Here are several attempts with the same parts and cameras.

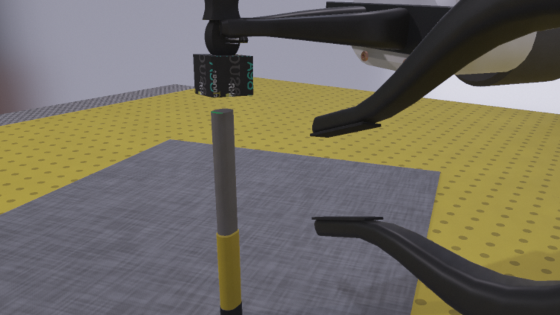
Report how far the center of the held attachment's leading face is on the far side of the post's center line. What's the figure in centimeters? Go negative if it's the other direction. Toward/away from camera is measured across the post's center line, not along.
-0.09

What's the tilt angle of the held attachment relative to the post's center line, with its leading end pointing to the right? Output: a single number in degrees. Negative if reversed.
-1

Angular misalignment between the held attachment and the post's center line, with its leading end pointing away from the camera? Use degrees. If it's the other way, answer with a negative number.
-4

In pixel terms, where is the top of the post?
[222, 110]

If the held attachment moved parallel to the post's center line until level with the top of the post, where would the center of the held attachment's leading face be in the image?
[224, 111]

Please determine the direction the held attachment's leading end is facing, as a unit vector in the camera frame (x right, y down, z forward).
[-0.03, 0.94, 0.35]

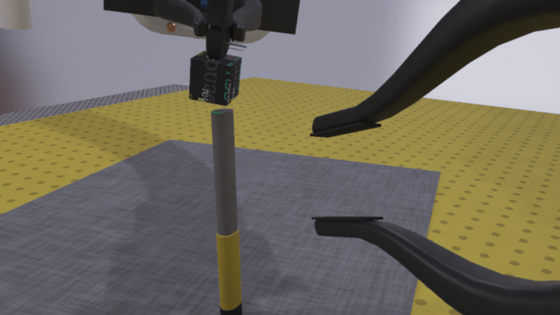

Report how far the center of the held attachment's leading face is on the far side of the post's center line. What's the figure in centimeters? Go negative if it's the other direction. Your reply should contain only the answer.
-0.29

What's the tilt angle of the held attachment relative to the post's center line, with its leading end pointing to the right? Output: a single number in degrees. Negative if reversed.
-7

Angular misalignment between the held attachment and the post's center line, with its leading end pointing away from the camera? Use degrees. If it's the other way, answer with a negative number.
+6

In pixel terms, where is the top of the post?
[222, 110]

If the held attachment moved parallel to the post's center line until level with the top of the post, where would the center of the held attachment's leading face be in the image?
[215, 112]

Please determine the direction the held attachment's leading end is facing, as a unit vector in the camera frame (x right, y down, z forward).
[-0.16, 0.87, 0.47]

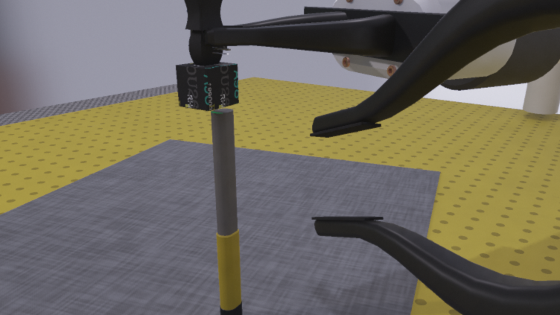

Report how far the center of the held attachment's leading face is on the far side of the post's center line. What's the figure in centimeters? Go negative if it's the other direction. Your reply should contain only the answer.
-0.77

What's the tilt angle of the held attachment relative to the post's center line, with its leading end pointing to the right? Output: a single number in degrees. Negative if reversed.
0

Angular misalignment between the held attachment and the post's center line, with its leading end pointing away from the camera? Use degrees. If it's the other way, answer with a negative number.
0

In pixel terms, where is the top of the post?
[222, 110]

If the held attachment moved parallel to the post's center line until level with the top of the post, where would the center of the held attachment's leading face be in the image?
[210, 115]

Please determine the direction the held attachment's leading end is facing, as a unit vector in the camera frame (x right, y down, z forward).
[-0.03, 0.91, 0.41]

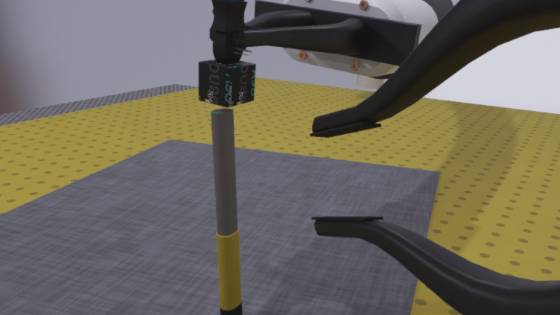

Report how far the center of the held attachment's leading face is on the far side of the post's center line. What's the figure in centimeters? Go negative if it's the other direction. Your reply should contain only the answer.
+0.45

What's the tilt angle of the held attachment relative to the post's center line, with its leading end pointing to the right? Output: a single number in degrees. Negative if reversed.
-4

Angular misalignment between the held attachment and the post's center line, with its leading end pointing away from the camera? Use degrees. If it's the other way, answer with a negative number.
+3

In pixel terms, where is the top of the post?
[222, 110]

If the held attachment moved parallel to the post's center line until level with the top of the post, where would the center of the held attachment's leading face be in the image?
[227, 108]

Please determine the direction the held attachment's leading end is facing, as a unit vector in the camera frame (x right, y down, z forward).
[-0.10, 0.89, 0.44]

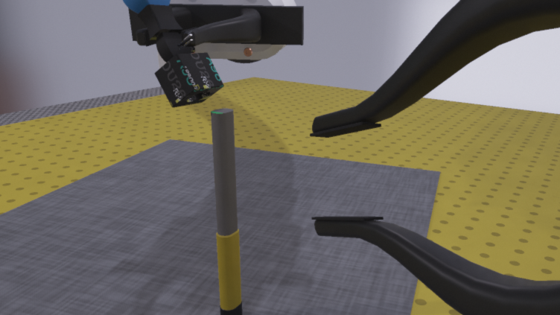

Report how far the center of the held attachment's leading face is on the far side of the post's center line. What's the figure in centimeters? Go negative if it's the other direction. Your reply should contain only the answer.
+0.44

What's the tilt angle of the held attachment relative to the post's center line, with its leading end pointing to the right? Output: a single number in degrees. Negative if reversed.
+24

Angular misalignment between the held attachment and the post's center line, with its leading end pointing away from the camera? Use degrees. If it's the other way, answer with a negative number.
-25

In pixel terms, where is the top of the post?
[222, 110]

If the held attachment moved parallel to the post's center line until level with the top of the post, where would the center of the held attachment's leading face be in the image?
[199, 109]

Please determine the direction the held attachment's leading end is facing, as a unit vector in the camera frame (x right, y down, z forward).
[0.45, 0.89, 0.07]

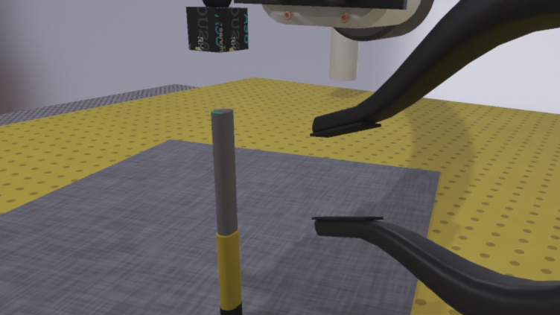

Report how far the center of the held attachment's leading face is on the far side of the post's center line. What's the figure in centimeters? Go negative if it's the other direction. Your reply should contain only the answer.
0.00

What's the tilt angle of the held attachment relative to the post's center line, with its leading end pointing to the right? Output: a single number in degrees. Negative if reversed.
0

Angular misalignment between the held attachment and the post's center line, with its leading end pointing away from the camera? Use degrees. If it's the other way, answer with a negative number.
0

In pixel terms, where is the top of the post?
[222, 110]

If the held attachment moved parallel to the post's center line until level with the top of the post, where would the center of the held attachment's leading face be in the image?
[222, 110]

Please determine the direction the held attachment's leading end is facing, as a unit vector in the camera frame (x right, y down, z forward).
[-0.03, 0.91, 0.41]

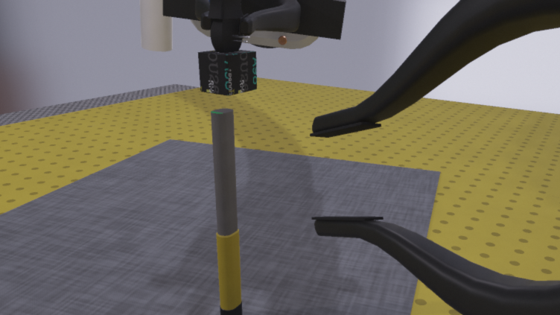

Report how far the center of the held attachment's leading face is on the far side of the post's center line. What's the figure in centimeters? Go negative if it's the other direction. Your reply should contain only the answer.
+0.43

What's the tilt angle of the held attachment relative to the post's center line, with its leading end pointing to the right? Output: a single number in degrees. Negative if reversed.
0

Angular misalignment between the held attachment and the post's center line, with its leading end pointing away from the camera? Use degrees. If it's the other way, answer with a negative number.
0

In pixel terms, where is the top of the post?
[222, 110]

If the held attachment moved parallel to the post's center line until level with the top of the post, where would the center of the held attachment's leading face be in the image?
[230, 108]

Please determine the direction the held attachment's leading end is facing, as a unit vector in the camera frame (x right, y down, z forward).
[-0.02, 0.91, 0.41]

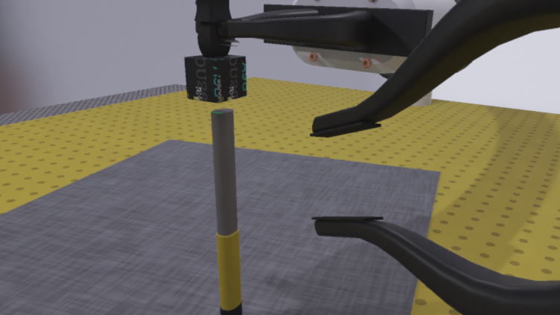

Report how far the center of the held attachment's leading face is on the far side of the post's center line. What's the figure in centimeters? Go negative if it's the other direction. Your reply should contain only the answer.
-0.76

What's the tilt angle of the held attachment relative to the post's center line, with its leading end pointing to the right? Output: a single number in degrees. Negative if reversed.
0

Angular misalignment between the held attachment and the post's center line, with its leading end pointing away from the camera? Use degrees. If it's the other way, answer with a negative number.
0

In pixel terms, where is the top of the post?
[222, 110]

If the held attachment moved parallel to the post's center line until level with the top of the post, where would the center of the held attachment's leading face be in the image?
[218, 114]

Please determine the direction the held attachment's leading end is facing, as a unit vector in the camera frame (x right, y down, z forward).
[-0.03, 0.91, 0.41]
